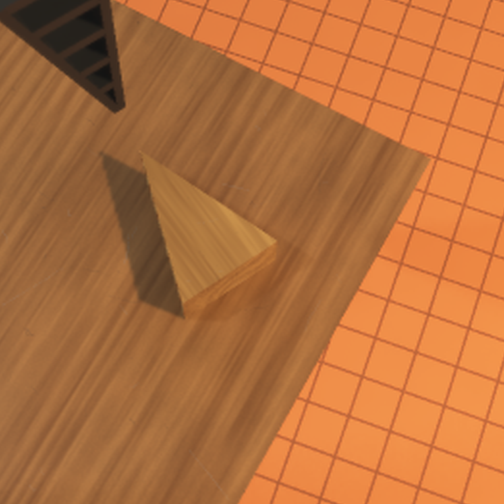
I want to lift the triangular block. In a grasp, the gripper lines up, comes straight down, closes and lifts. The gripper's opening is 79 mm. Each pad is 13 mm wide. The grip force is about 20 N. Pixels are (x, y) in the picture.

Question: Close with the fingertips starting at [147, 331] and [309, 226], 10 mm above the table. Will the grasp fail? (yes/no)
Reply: no
